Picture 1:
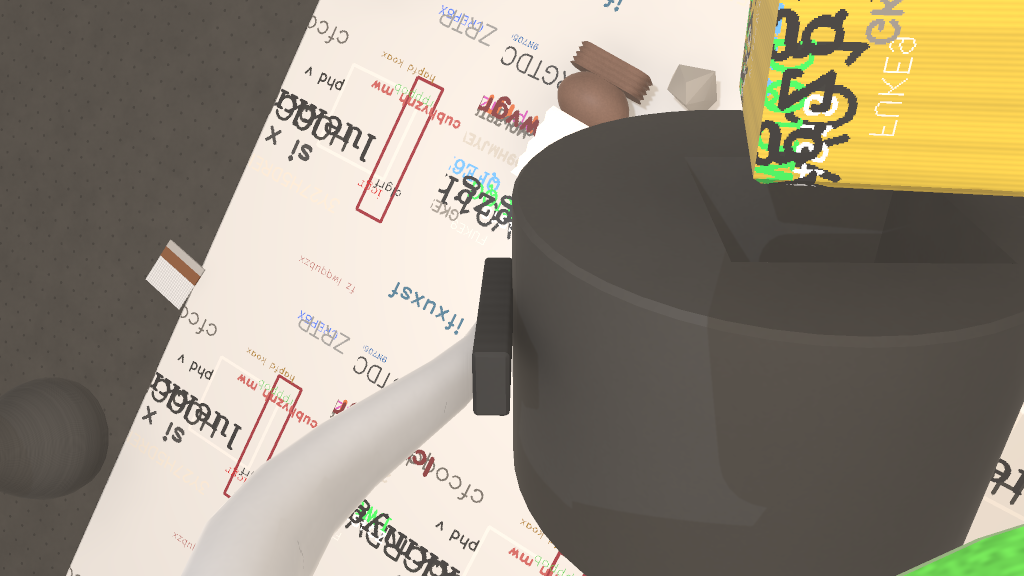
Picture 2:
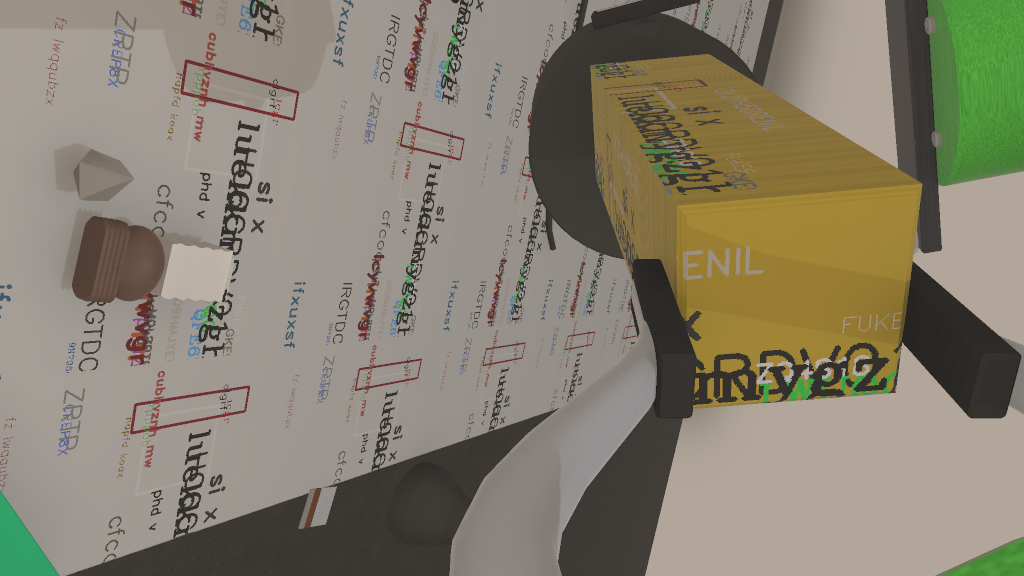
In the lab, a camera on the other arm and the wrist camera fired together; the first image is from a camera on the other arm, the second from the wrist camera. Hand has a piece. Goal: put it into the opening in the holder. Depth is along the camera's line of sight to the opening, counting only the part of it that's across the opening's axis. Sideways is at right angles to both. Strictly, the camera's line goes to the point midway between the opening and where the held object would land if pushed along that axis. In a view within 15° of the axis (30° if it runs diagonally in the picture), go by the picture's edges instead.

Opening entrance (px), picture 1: (827, 203)
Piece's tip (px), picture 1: (872, 139)
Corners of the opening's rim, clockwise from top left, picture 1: (683, 156), (902, 157), (1017, 263), (731, 262)
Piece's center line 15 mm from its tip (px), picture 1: (897, 29)
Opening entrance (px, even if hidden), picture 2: (657, 126)
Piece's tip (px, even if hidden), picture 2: (649, 117)
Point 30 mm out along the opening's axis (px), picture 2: (671, 148)
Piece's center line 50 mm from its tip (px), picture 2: (683, 161)
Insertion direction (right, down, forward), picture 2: [0.04, -0.40, 0.92]
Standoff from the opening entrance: 8.5 mm
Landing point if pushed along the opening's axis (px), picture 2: (646, 112)
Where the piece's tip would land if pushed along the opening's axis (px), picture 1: (858, 196)
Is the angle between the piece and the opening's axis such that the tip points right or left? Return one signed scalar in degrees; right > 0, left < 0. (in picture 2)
-2
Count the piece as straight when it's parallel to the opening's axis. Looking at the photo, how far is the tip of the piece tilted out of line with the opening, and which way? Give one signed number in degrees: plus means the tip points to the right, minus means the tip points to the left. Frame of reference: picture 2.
-2°
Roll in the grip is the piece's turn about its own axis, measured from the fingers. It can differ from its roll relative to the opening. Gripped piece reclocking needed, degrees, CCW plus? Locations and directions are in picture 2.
-4°
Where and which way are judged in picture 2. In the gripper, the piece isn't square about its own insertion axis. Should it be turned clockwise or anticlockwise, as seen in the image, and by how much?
clockwise, 4°
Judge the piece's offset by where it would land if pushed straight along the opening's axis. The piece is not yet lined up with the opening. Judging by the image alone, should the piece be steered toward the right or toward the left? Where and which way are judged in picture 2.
Toward the right
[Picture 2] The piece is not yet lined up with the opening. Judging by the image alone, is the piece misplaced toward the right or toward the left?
Toward the left
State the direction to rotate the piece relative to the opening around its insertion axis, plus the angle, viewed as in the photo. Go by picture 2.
counterclockwise, 10°
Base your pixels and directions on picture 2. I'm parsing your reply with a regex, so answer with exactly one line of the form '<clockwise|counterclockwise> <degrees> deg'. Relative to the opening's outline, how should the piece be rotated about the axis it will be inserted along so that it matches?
counterclockwise 10 deg
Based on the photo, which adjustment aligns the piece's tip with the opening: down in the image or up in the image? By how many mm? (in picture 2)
Down, 4.4 mm
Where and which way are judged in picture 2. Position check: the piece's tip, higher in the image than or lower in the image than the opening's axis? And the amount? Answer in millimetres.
Higher, 4.4 mm
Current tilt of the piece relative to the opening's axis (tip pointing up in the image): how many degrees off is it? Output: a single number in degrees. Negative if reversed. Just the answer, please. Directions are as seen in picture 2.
1
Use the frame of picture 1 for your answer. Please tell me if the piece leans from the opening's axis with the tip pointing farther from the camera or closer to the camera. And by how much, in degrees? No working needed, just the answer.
Farther, 3°
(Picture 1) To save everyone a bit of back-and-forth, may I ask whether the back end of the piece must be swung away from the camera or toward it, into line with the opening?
Away
